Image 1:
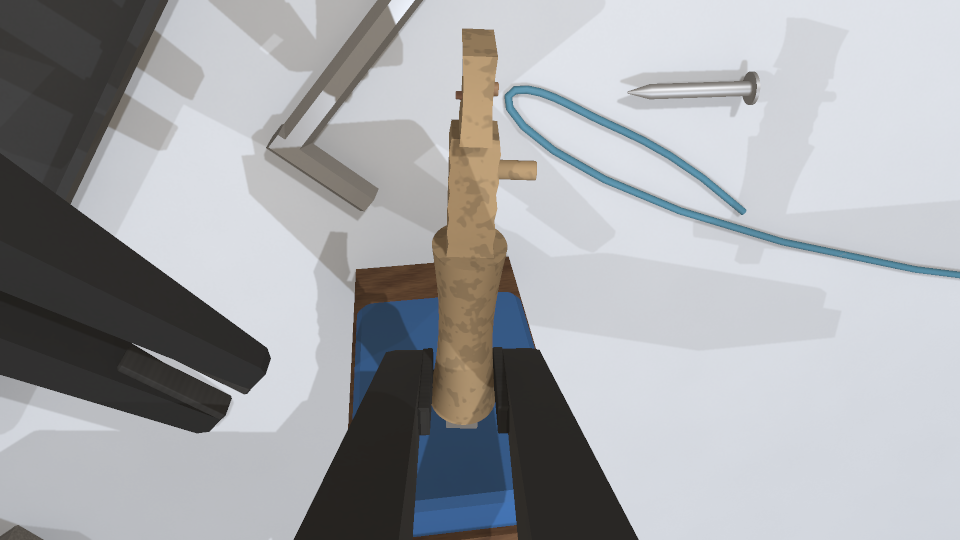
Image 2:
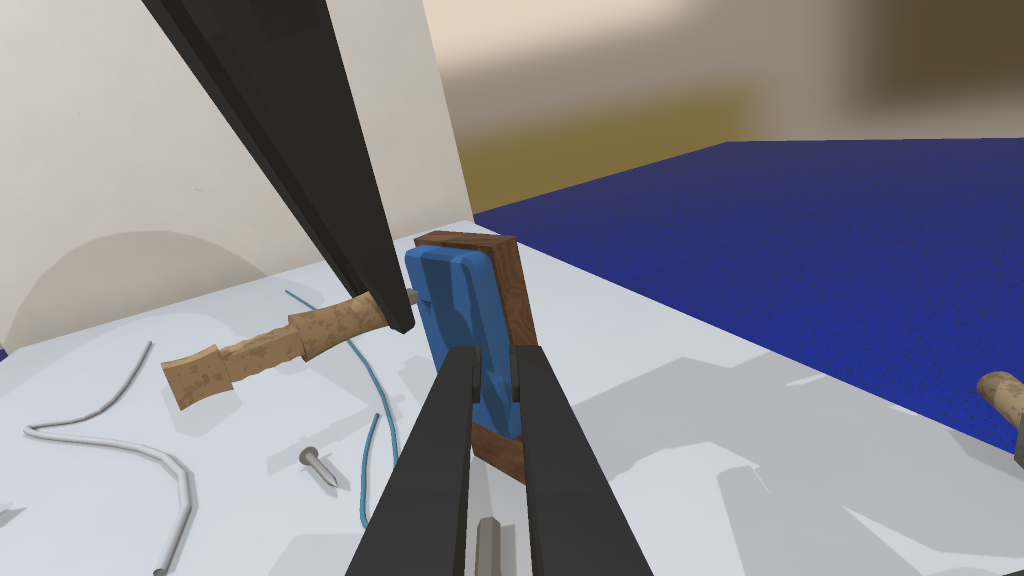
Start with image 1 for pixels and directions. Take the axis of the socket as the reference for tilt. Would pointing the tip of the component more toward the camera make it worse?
No
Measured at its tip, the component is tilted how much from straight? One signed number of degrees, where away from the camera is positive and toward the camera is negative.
+2°
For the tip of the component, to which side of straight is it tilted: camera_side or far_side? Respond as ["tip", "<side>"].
["tip", "far_side"]
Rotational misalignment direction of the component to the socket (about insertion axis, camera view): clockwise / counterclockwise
clockwise
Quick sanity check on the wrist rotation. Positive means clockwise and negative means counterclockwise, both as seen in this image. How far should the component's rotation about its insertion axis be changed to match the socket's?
-5°
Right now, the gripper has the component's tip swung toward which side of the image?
Left
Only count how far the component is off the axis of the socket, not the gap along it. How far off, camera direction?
11.5 mm too close to the camera.
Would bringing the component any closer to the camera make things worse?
Yes
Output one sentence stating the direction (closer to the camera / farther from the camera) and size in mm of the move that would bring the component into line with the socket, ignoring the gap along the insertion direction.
Move it 11.5 mm farther from the camera.
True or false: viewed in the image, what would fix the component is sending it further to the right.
True
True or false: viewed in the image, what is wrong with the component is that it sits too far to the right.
False
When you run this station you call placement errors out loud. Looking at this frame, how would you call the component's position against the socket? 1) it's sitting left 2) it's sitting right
1
